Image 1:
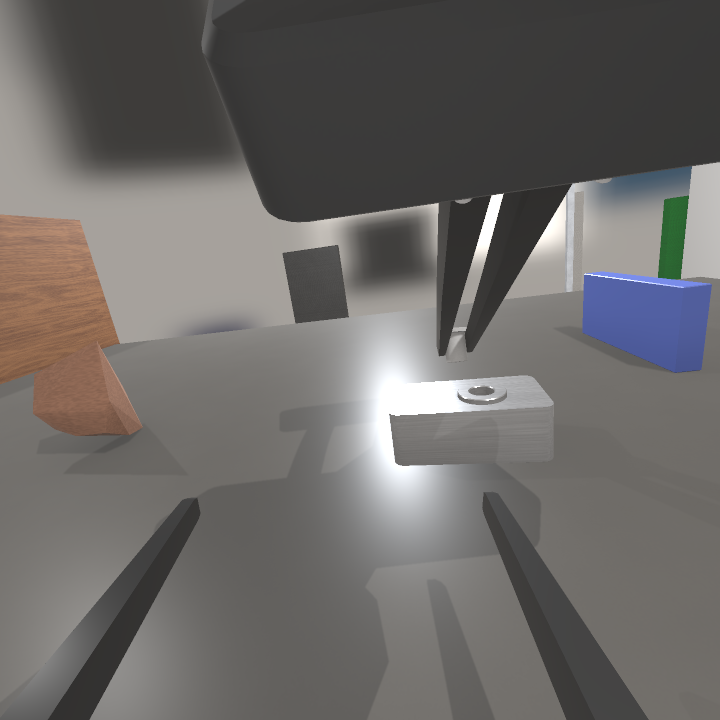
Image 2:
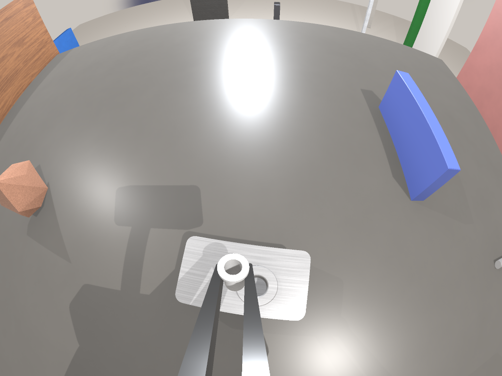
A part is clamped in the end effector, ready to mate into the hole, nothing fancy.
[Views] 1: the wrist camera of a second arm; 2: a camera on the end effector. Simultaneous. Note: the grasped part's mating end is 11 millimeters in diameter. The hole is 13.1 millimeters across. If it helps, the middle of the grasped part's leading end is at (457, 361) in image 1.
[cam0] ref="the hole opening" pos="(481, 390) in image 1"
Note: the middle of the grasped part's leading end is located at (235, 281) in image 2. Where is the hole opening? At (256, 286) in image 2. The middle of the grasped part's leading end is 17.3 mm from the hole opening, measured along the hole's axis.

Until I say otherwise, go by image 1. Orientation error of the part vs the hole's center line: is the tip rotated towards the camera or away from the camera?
towards
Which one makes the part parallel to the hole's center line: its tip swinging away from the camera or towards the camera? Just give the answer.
away
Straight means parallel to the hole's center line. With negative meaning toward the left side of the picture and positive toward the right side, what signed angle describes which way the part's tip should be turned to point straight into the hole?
-3.7°
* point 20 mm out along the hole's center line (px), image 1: (479, 354)
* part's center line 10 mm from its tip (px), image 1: (454, 343)
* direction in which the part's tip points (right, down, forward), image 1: [0.11, 0.99, -0.07]
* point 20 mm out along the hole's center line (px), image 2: (257, 284)
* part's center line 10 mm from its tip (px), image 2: (234, 273)
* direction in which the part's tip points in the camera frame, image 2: [0.01, 0.74, 0.67]
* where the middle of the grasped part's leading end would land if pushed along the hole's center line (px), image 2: (237, 283)
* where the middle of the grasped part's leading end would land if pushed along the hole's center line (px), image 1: (459, 392)
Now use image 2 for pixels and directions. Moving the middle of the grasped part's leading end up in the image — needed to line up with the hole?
no
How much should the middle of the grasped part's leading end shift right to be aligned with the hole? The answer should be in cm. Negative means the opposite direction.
+1.16
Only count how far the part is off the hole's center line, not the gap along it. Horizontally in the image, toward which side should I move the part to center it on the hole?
The right.
